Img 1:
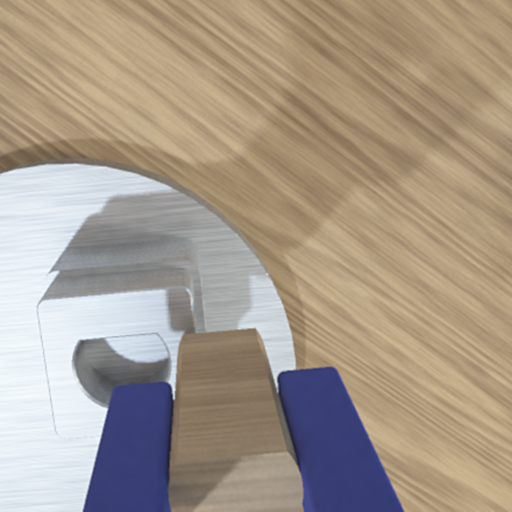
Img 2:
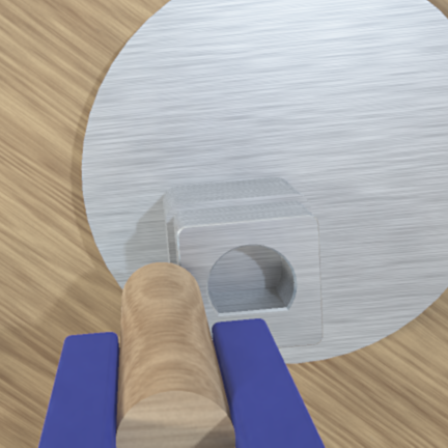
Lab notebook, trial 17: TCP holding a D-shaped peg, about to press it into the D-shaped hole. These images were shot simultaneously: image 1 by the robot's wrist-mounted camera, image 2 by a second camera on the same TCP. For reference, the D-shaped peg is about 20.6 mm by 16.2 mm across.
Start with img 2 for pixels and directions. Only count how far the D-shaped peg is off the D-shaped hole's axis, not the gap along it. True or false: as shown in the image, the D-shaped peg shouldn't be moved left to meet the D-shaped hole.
True
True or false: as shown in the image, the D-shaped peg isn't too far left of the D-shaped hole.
False
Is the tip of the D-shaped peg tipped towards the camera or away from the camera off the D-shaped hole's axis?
Towards
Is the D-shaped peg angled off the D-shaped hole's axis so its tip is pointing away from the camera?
No
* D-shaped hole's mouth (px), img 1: [121, 365]
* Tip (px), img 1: [221, 355]
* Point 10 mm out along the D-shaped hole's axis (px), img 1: [116, 388]
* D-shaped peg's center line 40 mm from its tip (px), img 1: [232, 464]
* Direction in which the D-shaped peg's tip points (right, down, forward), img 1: [0.01, -0.12, 0.99]
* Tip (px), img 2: [161, 298]
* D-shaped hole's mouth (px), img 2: [251, 287]
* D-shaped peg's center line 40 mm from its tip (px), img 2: [172, 413]
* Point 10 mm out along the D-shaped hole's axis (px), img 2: [260, 306]
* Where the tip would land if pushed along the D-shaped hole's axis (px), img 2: [161, 297]
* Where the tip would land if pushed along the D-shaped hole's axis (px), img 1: [221, 354]
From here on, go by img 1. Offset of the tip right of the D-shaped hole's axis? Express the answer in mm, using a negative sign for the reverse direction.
23.2
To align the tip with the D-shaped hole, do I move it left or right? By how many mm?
Left, 23.2 mm
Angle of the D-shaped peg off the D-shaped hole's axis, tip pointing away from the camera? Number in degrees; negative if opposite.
3.1
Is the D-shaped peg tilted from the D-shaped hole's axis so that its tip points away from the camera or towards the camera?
Away
